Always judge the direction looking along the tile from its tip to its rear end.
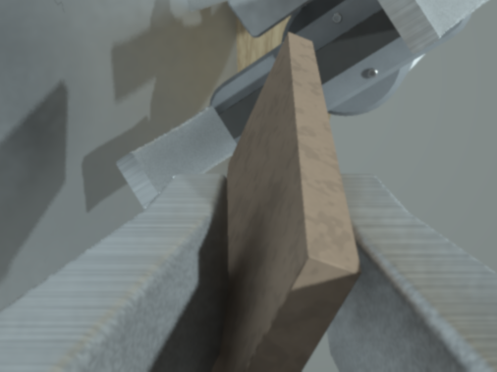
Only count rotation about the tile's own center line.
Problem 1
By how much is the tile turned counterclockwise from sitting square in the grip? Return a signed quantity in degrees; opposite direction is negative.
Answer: +23
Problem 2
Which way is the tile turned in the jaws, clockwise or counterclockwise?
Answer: Counterclockwise
